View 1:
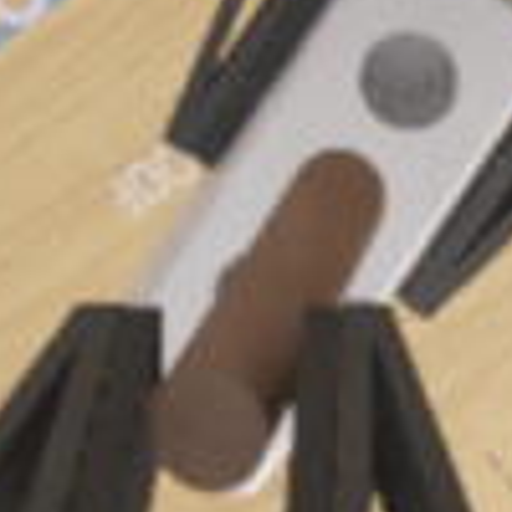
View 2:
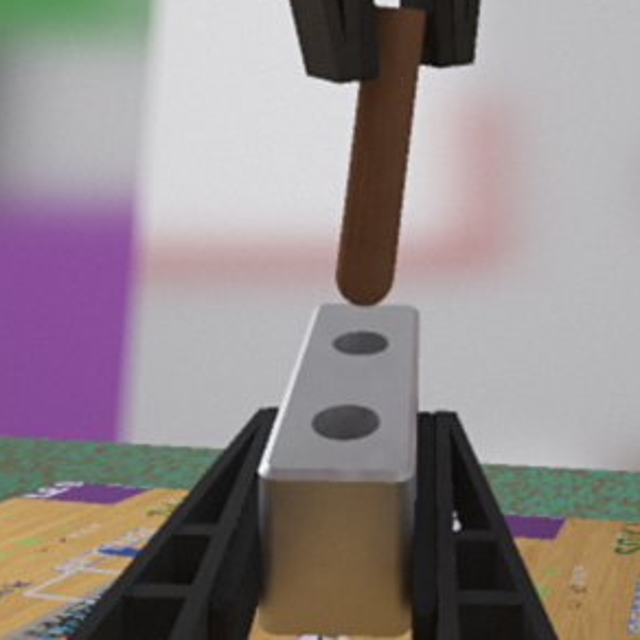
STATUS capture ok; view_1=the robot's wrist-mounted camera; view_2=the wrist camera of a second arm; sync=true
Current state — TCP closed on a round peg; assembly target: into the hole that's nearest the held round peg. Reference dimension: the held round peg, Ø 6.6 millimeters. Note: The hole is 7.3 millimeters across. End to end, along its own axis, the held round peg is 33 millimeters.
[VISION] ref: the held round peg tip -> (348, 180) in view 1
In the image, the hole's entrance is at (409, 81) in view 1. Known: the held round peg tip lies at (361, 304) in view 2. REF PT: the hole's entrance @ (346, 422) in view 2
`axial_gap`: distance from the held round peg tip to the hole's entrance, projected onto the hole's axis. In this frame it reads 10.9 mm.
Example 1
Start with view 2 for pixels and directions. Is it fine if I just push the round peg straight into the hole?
No. Tilt the round peg's back end 6.4° to the left and 3.5° nearer to the camera, pivoting on its tip. Move the round peg 1.5 mm to the left and 4.3 mm nearer to the camera. Then guide it straight in.
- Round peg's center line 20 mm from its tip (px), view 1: (271, 315)
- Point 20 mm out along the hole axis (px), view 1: (388, 192)
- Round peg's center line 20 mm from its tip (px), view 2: (383, 124)
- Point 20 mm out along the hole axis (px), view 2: (347, 235)
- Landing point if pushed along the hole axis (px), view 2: (360, 401)
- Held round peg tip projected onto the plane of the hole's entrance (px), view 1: (362, 121)
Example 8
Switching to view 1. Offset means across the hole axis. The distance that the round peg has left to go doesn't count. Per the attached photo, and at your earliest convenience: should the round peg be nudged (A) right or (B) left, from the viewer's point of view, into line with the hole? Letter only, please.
A
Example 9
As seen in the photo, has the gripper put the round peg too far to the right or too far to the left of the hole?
It has put it too far to the left.
